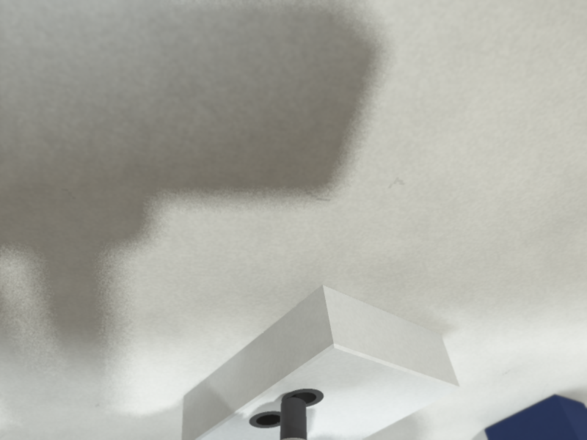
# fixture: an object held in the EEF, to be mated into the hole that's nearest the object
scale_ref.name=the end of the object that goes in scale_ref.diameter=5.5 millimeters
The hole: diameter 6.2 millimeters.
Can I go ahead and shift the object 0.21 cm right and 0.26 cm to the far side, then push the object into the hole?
Not yet. Tilt the object's back end 6° right and 10° to the far side, pivoting on its tip. Then make that move, and push it straight in.
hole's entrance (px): (302, 398)
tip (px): (293, 401)
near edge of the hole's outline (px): (302, 392)
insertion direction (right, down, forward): [-0.11, -0.71, 0.69]
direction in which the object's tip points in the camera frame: [0.00, -0.59, 0.81]
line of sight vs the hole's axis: 66°
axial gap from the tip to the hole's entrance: 0.16 cm
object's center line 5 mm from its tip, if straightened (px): (296, 424)
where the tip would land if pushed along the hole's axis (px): (292, 394)
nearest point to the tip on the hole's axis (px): (303, 405)
